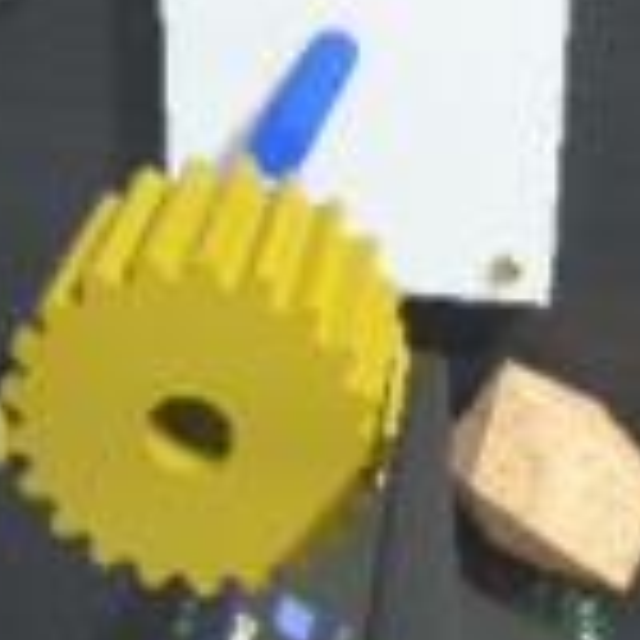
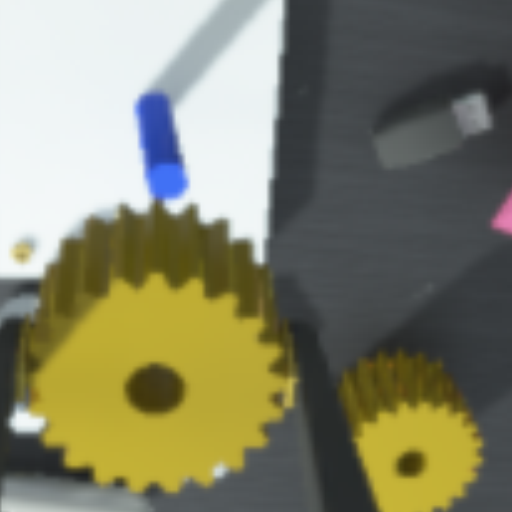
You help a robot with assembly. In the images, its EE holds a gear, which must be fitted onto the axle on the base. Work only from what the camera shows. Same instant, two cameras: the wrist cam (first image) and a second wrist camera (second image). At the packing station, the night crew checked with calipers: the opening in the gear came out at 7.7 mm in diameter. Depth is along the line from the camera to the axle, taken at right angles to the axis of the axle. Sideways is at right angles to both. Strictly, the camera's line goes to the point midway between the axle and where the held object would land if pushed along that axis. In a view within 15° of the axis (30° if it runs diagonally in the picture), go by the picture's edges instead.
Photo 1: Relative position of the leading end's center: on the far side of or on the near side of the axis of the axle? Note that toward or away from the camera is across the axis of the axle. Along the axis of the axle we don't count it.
near side
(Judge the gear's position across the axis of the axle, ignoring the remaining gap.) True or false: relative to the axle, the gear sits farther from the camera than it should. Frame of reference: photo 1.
False
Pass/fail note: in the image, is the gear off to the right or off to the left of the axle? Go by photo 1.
Off to the right
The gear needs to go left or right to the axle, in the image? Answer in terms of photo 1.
Left
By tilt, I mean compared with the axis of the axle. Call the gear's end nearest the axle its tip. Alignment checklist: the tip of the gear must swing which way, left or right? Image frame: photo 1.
right
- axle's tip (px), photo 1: (276, 151)
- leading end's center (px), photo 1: (230, 316)
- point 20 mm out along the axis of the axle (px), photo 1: (235, 223)
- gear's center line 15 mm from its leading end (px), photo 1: (202, 396)
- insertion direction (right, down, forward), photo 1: [0.09, -0.43, 0.90]
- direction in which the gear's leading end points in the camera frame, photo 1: [0.01, -0.43, 0.90]
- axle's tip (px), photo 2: (167, 182)
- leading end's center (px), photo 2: (156, 304)
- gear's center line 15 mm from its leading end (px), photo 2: (155, 362)
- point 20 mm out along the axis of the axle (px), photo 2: (177, 235)
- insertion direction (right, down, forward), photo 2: [-0.06, -0.48, 0.87]
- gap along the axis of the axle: 41.2 mm
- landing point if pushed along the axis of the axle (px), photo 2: (139, 185)
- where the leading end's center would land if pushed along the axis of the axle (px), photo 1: (315, 151)
